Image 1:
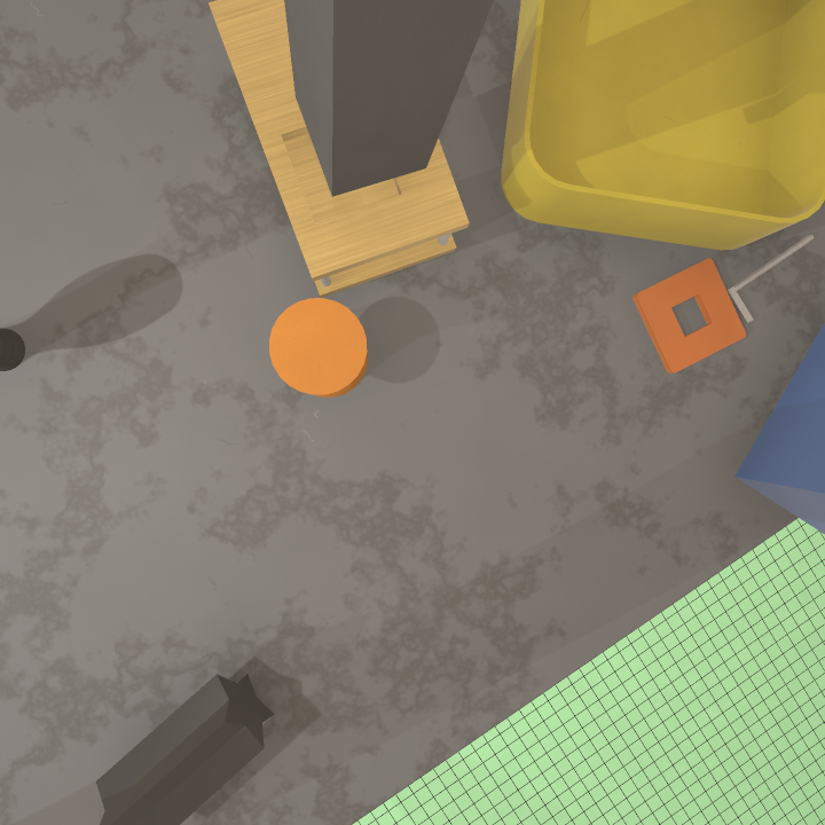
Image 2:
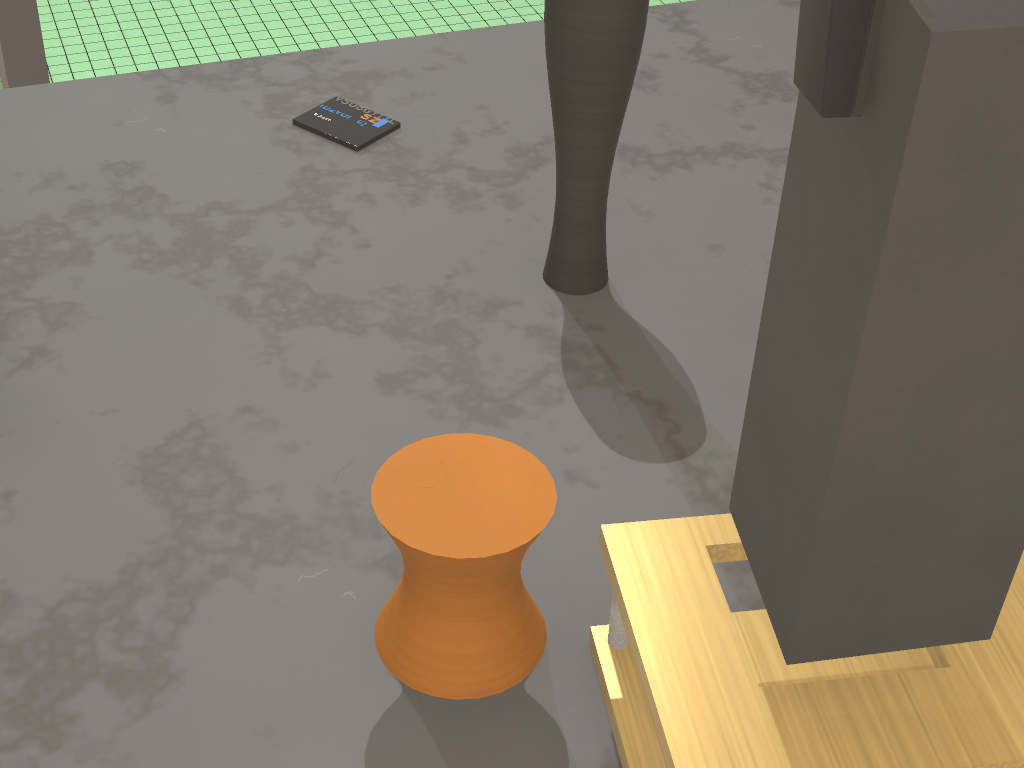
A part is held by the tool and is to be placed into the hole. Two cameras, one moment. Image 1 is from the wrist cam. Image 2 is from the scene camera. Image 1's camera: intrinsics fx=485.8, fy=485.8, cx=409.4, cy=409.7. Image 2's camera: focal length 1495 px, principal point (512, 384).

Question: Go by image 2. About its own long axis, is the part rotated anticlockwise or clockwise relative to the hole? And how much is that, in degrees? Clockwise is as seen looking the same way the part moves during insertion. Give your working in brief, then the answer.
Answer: Across its tip, its midline runs from (756, 582) to (950, 559)
Matched to the hole, that would run from (756, 582) to (950, 559)
So it's rolled about 0°
Answer: 0°
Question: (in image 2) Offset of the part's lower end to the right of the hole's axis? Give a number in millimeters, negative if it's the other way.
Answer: +4.4
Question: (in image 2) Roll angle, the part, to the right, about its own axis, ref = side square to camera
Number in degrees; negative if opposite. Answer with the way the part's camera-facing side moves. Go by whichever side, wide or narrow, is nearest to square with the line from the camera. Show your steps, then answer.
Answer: Across its tip, its midline runs from (756, 582) to (950, 559)
Square to the camera, that would run from (755, 543) to (956, 599)
So it's rolled about 30° to the right
Answer: +30
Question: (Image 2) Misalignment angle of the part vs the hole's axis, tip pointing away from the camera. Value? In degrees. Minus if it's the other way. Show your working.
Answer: Tip at (854, 571)
50 mm back along its center line: (903, 385)
If it were straight, that would be at (904, 370)
The difference has a component of 13.6 px nearer to the camera
At about 3.3 px/mm, that's 13.6 / 3.3 = 4.1 mm
Its rear end leans asin(4.1 / 50) = 5° that way, so its tip points further from the camera
Answer: +5
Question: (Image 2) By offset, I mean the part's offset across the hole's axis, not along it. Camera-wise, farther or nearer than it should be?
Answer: Nearer
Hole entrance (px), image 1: (342, 164)
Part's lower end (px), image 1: (362, 133)
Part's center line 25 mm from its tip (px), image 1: (366, 93)
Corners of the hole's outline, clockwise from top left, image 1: (281, 134), (369, 106), (401, 194), (314, 224)
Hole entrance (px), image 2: (823, 603)
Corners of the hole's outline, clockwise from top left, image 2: (705, 545), (880, 529), (951, 666), (759, 687)
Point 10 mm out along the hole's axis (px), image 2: (831, 570)
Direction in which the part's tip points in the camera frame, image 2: [-0.02, 0.74, 0.68]
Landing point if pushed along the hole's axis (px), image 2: (837, 637)
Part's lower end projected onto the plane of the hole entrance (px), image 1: (363, 158)
